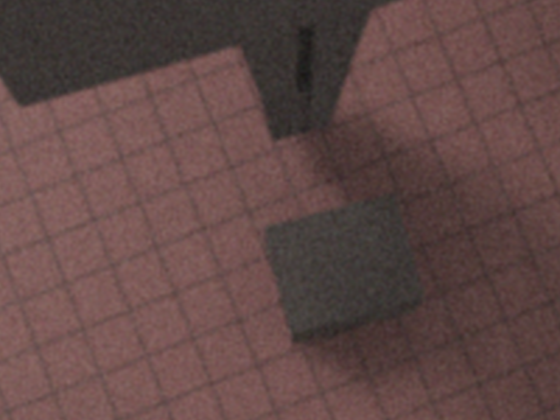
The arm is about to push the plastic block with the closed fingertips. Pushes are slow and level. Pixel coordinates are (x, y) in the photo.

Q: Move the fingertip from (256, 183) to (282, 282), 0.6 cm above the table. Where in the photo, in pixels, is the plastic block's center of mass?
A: (342, 270)

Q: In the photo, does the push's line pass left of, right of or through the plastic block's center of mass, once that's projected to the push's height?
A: Left of it

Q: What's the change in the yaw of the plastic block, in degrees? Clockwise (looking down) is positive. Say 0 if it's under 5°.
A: -31
